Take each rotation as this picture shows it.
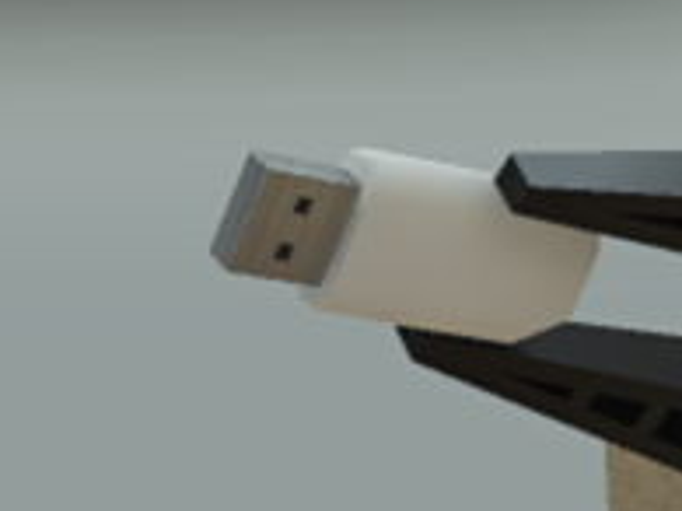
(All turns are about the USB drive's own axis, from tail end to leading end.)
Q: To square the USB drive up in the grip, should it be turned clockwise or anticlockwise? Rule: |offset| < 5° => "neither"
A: Clockwise
